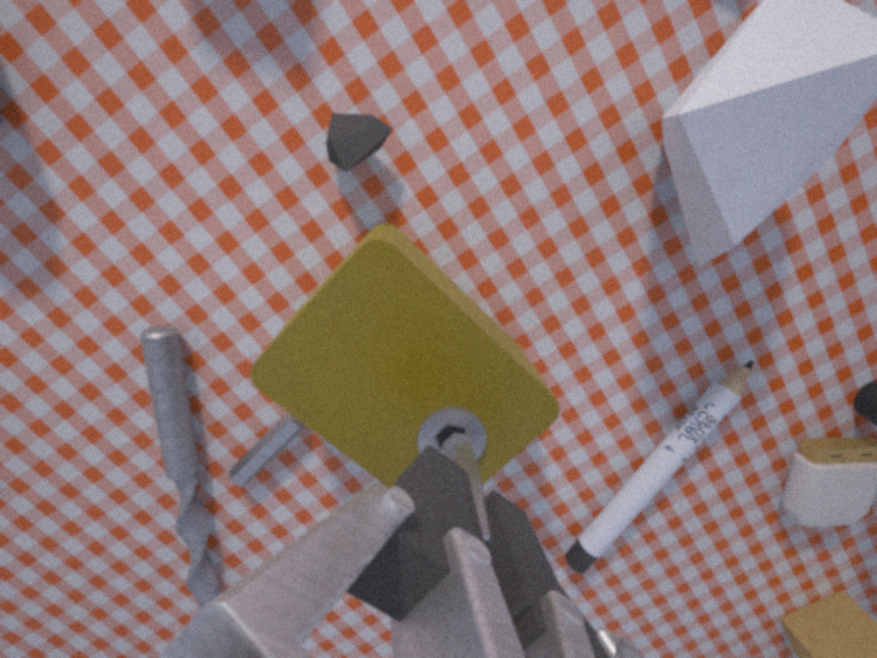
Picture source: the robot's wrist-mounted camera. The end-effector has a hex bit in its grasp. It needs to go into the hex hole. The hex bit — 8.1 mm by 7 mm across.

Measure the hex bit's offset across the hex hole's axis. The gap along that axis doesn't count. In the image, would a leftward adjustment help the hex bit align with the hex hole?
Yes
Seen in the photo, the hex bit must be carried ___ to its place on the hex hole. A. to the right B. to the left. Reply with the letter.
B
